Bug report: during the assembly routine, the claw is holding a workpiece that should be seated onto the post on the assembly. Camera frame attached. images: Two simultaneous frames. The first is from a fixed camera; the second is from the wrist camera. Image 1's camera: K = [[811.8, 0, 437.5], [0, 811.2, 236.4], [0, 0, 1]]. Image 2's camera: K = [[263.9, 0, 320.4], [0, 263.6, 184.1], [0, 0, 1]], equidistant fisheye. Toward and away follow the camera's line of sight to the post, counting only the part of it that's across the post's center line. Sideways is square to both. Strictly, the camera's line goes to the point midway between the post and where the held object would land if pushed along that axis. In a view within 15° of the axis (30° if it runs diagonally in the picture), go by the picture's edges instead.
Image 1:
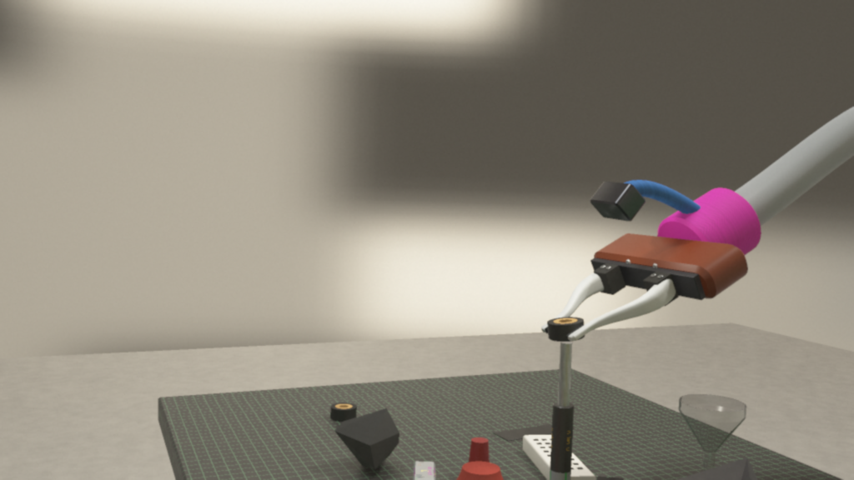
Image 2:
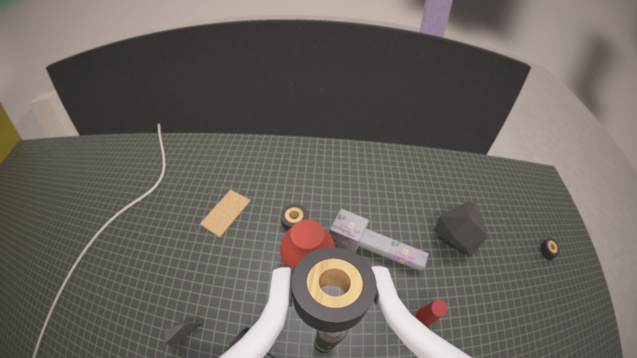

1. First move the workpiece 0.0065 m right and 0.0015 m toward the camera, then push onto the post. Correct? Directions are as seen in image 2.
Not yet. Tilt the workpiece's upper end 7.4° toward the camera, pivoting on its bottom. Then make that move, and slide it straight on.
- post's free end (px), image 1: [566, 342]
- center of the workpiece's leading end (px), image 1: [566, 337]
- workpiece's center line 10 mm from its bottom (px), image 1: [565, 325]
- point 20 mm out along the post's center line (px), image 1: [567, 318]
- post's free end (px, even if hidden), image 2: [343, 309]
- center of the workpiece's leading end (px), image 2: [331, 297]
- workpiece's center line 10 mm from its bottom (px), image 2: [333, 287]
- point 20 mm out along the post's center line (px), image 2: [350, 296]
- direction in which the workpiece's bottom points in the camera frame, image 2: [-0.07, 0.74, 0.67]
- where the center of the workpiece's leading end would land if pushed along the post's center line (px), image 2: [330, 301]
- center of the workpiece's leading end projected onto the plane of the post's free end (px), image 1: [566, 344]
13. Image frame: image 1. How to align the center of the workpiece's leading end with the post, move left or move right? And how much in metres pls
left, 0.0001 m
